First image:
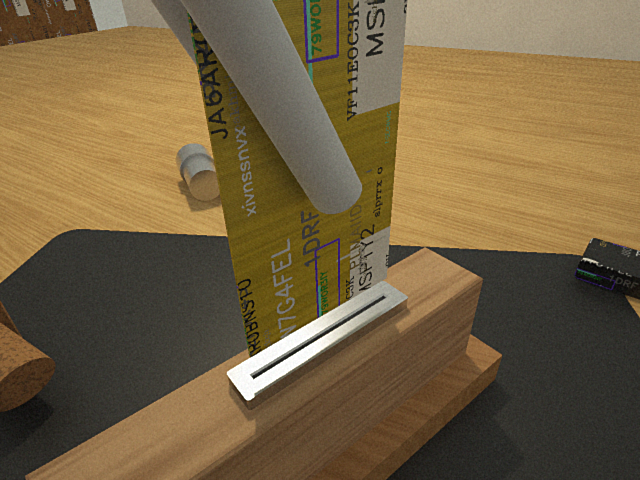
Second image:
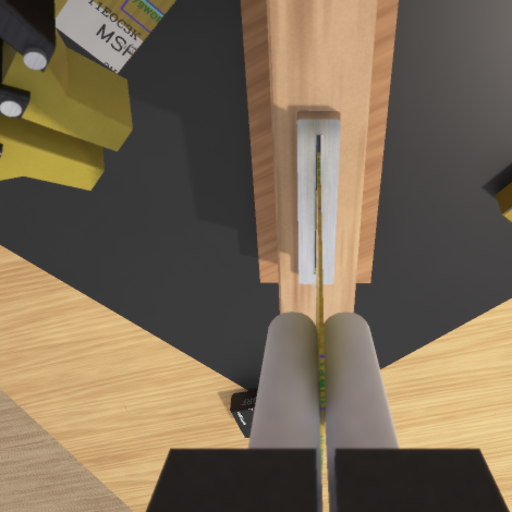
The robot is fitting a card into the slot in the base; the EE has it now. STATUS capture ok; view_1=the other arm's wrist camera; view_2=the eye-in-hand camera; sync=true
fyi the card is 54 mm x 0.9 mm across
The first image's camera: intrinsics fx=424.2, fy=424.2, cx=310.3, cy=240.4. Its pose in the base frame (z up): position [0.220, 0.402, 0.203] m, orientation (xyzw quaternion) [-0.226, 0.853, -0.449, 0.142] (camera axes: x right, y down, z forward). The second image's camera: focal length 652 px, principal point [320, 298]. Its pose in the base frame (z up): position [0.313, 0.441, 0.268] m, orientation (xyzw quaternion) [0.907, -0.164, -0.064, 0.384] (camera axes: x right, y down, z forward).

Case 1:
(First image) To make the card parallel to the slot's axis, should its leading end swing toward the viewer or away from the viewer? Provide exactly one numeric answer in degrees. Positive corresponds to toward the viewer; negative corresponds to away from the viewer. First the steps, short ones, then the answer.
Leading end at [324, 313]
50 mm back along its center line: [319, 164]
If it were straight, that would be at [320, 164]
The difference has a component of 0.1 px toward the viewer
At about 1.66 px/mm, that's 0.1 / 1.66 = 0.1 mm
Its rear end leans asin(0.1 / 50) = 0° that way
=> 0
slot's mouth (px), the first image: [325, 331]
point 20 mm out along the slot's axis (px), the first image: [324, 283]
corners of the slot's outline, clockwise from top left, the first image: [254, 372], [381, 295], [384, 297], [257, 375]
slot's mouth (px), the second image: [317, 211]
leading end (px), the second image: [317, 226]
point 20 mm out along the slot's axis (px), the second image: [317, 252]
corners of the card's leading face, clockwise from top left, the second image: [317, 156], [320, 156], [318, 285], [315, 285]
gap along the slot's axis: 7.9 mm
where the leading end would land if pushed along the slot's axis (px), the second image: [317, 210]
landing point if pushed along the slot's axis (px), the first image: [325, 331]
